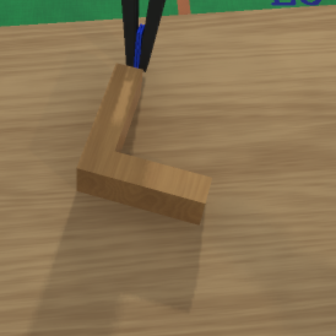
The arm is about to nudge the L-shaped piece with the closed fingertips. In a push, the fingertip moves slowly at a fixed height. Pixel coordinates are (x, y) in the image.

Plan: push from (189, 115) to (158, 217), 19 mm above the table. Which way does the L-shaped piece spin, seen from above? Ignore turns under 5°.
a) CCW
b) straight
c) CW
c
